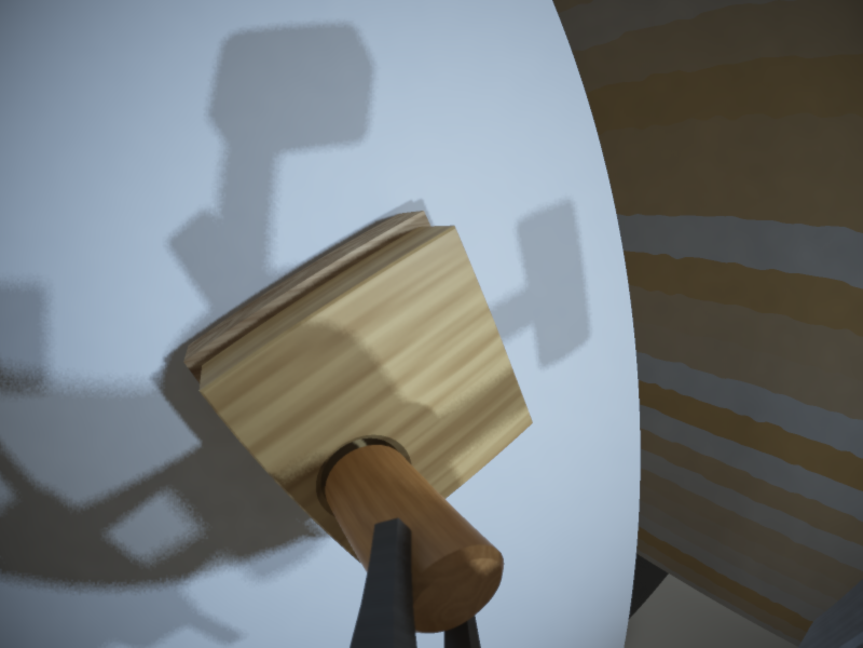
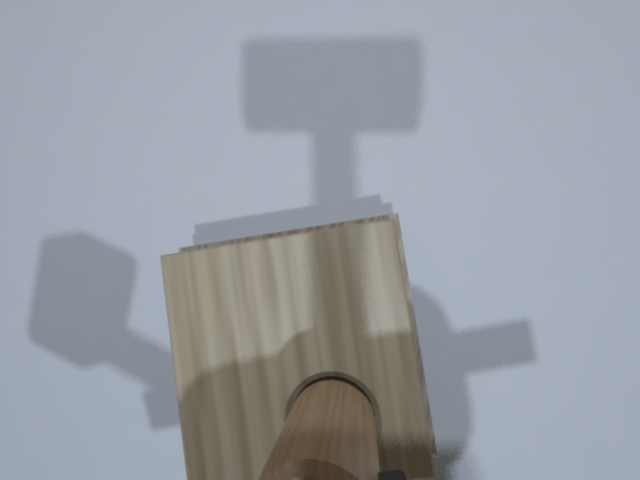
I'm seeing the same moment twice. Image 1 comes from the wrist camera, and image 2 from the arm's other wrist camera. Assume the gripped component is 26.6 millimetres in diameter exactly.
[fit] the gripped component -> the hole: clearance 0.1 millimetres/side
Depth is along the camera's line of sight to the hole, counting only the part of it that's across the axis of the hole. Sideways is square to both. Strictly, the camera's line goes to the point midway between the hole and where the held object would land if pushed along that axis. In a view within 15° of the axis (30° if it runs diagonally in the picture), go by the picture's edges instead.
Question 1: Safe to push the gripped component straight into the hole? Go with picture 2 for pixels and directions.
Yes. It's lined up and straight, so guide it straight in.
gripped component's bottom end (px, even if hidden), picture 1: (366, 480)
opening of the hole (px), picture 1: (365, 480)
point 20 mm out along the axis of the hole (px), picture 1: (394, 519)
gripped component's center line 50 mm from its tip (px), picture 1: (457, 597)
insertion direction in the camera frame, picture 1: [-0.50, -0.19, 0.85]
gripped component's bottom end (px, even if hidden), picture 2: (332, 421)
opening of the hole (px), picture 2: (332, 420)
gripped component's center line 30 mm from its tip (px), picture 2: (322, 475)
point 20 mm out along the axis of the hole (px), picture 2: (326, 453)
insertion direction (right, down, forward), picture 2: [0.11, 0.05, 0.99]
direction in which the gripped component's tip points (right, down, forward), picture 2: [0.11, 0.05, 0.99]
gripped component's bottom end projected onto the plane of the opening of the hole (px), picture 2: (332, 420)
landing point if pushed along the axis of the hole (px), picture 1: (365, 480)
